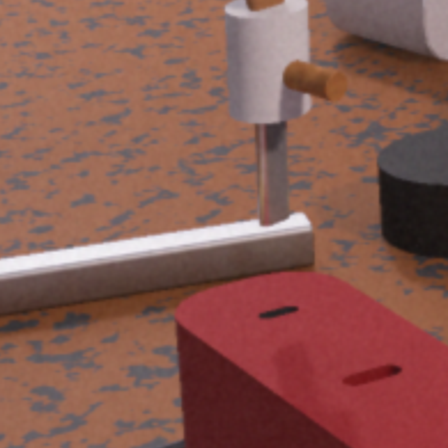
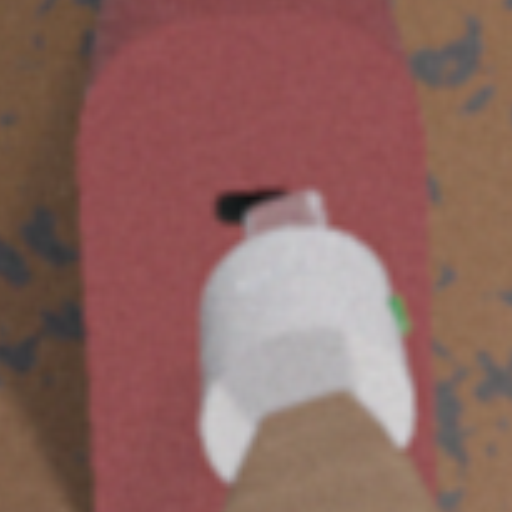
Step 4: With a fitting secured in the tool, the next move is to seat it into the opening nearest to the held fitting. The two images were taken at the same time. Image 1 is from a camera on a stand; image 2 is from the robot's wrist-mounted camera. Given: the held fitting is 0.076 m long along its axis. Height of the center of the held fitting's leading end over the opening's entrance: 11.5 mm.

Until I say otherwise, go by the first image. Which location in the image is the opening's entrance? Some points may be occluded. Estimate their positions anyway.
(278, 312)
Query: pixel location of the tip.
(274, 221)
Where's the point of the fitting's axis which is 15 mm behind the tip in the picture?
(270, 116)
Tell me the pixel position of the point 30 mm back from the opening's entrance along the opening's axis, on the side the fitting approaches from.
(263, 99)
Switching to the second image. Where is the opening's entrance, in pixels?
(253, 207)
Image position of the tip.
(283, 212)
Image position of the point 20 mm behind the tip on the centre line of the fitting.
(298, 337)
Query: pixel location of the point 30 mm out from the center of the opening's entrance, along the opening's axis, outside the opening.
(262, 374)
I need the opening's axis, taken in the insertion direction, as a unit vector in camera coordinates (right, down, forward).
[-0.03, -0.17, 0.99]
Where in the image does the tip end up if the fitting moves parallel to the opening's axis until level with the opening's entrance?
(278, 159)
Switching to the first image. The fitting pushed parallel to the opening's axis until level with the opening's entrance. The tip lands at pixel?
(279, 301)
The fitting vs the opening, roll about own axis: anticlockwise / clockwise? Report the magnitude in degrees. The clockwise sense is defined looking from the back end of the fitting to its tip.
17 degrees anticlockwise
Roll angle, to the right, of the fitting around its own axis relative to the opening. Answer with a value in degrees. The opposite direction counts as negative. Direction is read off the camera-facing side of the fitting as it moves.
17
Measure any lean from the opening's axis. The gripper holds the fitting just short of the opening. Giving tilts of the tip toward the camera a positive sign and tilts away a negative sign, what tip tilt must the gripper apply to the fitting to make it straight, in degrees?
+2°
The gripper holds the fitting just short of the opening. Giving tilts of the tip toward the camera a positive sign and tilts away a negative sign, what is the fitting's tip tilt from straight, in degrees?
-2°
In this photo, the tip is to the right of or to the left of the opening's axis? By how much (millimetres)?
0.3 mm right
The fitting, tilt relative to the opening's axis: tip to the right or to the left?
left
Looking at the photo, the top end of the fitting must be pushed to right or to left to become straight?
left
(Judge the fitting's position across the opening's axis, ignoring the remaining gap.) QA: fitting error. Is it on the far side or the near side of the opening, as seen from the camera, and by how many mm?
Far side, 3.9 mm
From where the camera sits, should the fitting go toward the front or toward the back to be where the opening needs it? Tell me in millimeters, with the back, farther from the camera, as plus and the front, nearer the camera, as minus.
-3.9 mm
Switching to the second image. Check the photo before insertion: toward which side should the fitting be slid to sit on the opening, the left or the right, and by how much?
The left, 2.0 mm
